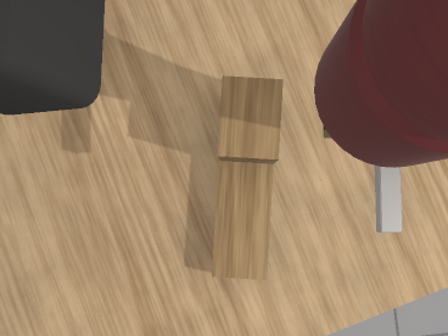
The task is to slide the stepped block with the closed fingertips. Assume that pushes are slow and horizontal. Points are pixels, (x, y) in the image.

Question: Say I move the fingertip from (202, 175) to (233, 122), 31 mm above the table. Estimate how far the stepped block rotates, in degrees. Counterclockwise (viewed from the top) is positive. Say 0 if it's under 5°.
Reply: -24
